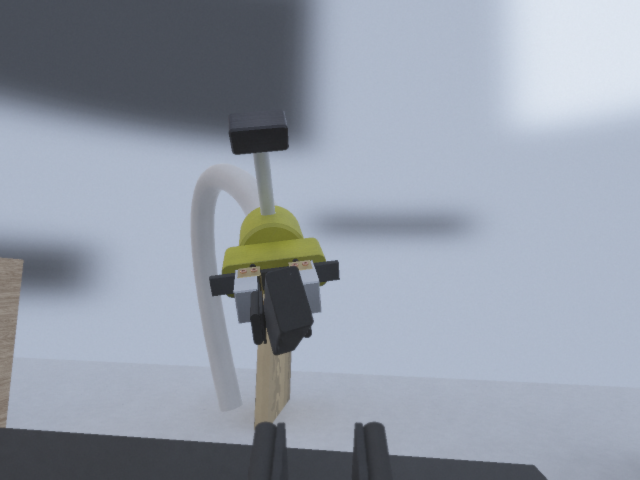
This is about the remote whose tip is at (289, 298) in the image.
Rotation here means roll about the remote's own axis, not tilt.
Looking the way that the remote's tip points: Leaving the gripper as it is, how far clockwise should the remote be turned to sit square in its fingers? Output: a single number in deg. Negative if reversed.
-8

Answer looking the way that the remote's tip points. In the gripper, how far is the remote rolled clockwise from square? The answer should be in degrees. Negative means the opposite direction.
8

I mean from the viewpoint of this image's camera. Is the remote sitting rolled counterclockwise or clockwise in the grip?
Counterclockwise

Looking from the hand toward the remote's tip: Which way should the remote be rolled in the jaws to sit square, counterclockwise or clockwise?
Counterclockwise
